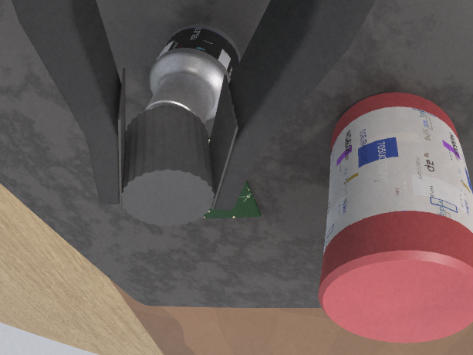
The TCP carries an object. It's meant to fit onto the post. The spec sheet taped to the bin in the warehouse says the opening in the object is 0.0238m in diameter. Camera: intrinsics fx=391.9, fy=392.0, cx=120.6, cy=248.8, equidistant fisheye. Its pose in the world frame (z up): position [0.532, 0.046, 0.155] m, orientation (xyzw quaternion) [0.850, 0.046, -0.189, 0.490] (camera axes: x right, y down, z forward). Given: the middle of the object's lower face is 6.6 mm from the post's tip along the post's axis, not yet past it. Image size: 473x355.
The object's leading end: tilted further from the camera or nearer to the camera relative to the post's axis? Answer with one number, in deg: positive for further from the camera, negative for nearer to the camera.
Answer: +5

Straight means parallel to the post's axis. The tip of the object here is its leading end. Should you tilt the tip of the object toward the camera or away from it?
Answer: toward

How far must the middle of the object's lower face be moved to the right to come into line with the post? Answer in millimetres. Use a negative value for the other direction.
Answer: -0.1

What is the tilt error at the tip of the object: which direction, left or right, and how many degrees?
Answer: Left, 18°

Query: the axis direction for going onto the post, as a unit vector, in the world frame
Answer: [0.00, 0.00, -1.00]

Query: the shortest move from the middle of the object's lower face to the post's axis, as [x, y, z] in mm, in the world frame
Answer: [-0.1, 0.0, 0.0]

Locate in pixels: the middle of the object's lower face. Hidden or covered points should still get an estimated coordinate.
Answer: (166, 137)

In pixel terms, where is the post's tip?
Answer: (171, 125)

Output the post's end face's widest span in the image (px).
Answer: 59

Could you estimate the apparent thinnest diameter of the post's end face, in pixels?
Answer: 42

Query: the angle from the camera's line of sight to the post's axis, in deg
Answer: 44

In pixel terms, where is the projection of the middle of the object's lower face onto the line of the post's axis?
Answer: (166, 137)

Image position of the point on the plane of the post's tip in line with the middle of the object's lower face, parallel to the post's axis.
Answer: (171, 125)

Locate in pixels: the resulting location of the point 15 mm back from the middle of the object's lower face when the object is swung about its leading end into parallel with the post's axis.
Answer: (152, 167)
